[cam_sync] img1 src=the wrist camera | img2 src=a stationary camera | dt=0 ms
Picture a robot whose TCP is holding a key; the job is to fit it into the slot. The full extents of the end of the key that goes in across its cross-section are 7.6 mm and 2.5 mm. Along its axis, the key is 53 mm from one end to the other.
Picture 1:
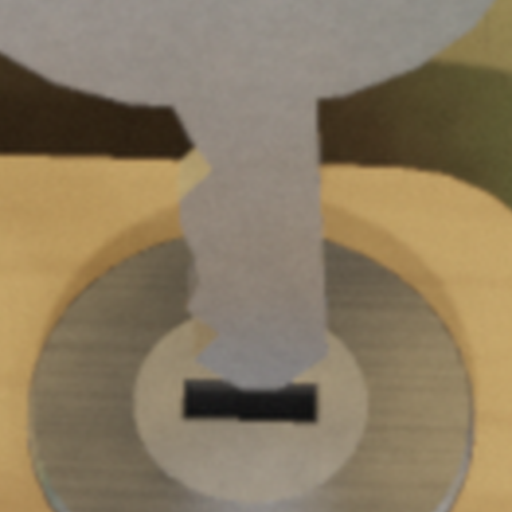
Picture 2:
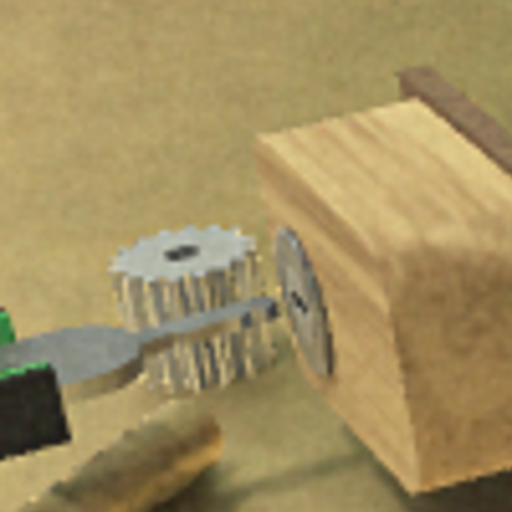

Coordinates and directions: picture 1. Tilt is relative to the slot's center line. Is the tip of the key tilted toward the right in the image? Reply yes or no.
yes
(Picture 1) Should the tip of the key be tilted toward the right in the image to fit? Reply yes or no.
no
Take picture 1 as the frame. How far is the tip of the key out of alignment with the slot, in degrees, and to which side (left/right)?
3 degrees, right
